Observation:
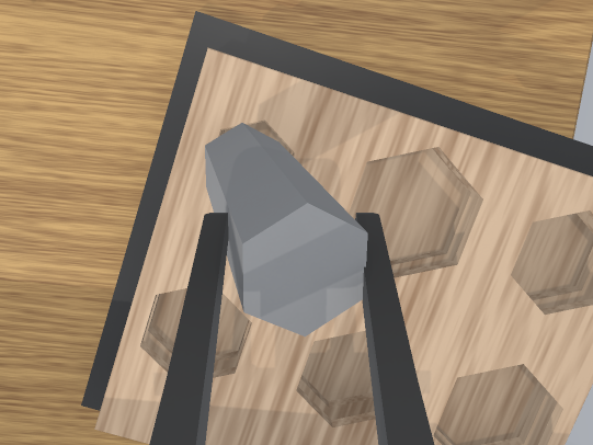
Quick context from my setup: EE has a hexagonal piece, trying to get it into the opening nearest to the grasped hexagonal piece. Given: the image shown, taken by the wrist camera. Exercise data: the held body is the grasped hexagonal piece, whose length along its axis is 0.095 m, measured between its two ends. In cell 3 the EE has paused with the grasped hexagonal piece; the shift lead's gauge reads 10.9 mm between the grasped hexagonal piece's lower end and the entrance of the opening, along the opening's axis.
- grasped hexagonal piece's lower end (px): x=242, y=164
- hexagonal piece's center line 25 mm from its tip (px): x=253, y=183
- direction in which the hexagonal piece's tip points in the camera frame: [-0.24, -0.27, 0.93]
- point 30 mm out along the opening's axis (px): x=247, y=175
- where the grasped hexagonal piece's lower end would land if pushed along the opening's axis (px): x=244, y=160
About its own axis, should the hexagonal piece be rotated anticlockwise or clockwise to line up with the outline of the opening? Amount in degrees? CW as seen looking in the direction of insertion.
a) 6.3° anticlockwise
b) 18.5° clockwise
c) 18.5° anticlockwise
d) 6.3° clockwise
b
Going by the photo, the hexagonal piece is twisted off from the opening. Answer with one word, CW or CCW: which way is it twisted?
CCW
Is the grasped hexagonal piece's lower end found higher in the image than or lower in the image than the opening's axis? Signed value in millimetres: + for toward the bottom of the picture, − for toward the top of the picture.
-1.0
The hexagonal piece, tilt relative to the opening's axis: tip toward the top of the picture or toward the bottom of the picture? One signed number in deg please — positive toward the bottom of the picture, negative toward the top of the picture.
-5.8
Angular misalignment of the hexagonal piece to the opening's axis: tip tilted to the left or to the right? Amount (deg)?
12.0° left
